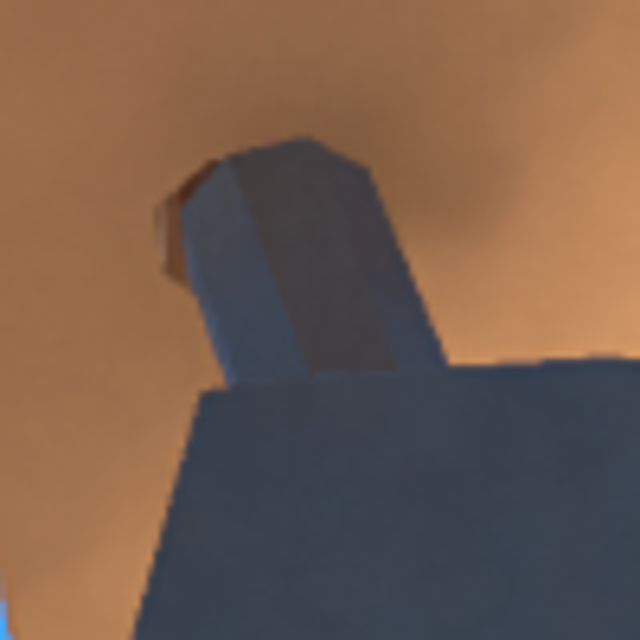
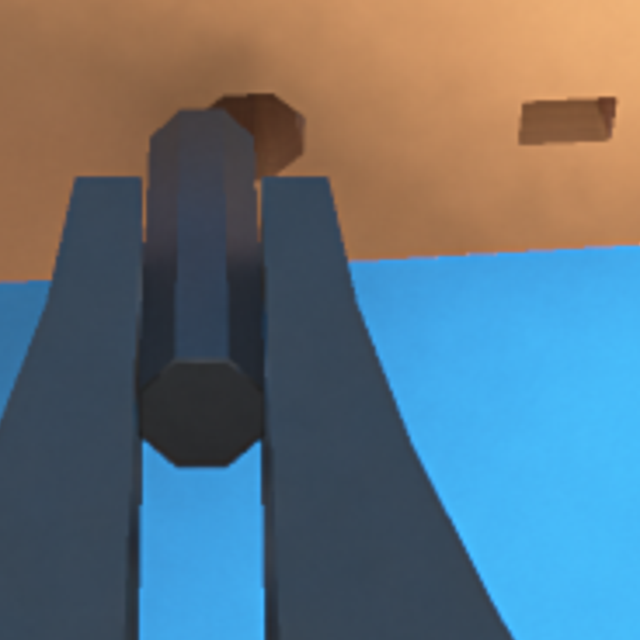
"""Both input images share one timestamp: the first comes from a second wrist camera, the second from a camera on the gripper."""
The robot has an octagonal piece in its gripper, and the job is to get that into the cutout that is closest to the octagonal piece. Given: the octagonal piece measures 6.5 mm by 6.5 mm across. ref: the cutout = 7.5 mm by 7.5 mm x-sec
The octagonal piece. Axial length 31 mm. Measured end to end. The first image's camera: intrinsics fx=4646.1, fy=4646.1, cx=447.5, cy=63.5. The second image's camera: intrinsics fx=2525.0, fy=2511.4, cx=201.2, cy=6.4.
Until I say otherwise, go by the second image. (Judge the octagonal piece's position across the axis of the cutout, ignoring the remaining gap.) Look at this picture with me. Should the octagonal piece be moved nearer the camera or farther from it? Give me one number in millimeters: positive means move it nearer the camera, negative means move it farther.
-1.2 mm
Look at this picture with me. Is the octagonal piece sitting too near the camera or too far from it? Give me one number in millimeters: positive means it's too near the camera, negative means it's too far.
+1.2 mm
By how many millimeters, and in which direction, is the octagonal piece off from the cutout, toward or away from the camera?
1.2 mm toward the camera
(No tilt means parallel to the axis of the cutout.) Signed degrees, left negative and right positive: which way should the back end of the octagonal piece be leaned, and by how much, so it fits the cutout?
+3°
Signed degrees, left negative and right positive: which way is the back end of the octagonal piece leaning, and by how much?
-3°
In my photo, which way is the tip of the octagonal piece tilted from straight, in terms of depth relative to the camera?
Away from the camera
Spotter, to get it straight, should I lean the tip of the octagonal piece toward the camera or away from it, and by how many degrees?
Toward the camera, 17°
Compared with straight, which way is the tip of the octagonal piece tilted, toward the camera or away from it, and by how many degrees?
Away from the camera, 17°
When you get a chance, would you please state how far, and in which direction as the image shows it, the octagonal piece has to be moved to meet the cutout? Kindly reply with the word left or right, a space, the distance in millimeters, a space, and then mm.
right 2.9 mm
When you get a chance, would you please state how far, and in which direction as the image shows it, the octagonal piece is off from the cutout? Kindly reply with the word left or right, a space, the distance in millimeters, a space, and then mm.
left 2.9 mm
